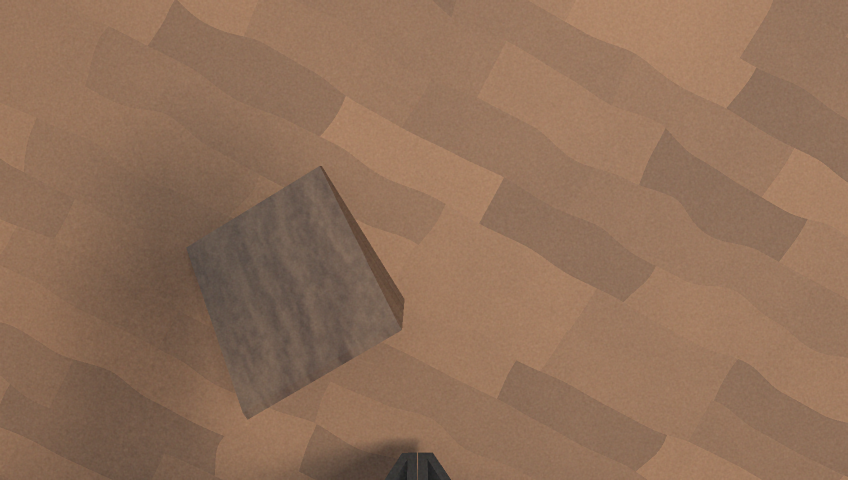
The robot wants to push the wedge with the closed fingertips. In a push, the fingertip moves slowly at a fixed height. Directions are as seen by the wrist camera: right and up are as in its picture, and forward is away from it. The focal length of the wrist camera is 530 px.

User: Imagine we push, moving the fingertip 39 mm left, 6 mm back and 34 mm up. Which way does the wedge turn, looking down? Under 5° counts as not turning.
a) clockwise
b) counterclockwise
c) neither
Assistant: a

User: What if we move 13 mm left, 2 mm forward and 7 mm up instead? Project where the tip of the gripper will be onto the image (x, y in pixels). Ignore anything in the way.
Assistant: [369, 446]
